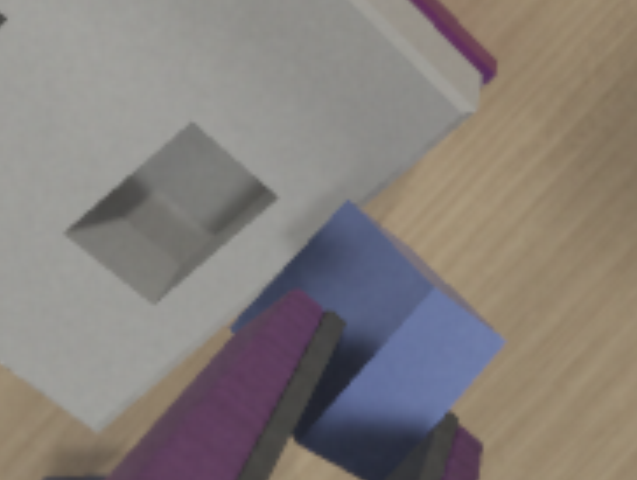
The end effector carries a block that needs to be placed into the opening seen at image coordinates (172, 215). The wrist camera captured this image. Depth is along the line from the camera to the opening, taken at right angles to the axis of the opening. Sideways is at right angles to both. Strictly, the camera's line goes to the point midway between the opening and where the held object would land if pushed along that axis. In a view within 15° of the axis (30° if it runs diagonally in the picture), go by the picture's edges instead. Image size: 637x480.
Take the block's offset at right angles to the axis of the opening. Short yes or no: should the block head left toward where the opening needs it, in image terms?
Yes

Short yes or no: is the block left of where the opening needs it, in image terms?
No

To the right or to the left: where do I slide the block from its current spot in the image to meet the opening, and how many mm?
To the left, 17.4 mm

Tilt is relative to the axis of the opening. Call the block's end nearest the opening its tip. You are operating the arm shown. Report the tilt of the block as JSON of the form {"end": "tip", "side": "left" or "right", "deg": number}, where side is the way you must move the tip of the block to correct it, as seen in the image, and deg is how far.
{"end": "tip", "side": "right", "deg": 23.2}
